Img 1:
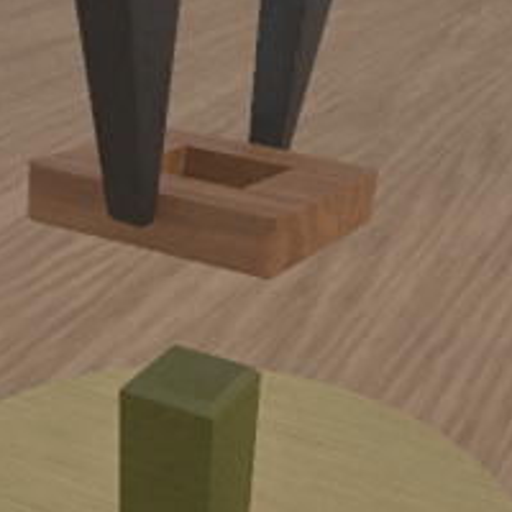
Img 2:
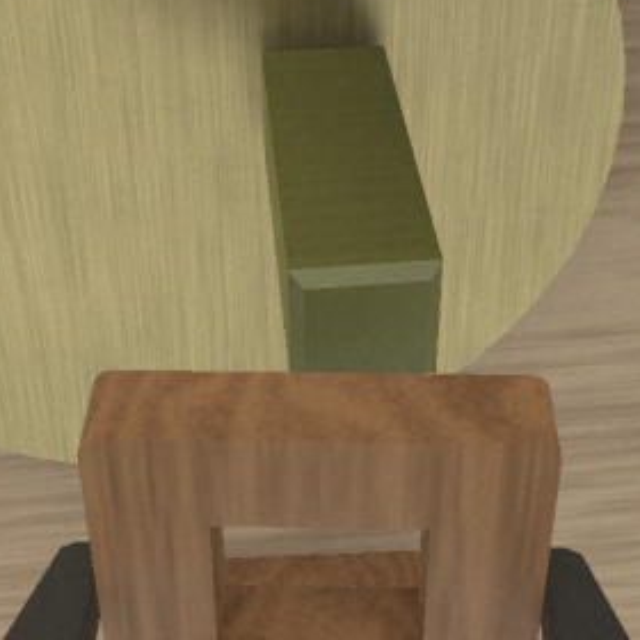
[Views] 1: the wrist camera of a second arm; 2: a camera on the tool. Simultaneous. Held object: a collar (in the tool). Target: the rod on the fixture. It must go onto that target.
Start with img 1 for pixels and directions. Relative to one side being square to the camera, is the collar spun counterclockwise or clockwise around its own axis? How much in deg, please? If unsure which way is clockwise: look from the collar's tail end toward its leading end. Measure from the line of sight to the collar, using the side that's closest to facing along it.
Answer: 26° clockwise
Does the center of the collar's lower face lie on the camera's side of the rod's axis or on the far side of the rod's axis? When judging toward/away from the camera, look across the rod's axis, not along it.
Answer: Far side
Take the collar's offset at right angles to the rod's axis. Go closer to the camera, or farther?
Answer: Closer.
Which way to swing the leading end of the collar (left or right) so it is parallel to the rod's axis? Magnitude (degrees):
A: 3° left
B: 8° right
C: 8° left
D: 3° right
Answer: D
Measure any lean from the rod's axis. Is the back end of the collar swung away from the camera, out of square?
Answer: Yes
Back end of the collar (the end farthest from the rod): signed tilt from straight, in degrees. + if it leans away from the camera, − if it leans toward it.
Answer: 6°
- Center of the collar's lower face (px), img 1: (206, 219)
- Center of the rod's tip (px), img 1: (191, 372)
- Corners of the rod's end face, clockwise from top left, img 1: (132, 379), (175, 344), (249, 365), (209, 403)
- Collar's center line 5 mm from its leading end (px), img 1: (209, 185)
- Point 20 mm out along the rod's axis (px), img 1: (196, 250)
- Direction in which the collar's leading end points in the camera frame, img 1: [-0.08, 0.88, 0.46]
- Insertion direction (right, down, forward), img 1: [-0.02, 0.83, 0.55]
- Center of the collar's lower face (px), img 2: (322, 522)
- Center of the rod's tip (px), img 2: (366, 332)
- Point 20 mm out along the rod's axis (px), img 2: (394, 484)
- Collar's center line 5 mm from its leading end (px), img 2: (320, 569)
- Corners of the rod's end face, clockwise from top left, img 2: (303, 289), (430, 280), (425, 373), (304, 382)
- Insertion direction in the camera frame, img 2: [-0.11, -0.52, 0.85]
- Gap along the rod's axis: 21.8 mm
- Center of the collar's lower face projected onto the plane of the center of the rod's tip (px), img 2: (301, 353)
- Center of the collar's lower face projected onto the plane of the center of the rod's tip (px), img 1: (200, 350)
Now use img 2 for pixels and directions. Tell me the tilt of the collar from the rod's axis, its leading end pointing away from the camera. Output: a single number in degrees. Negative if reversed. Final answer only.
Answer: 1
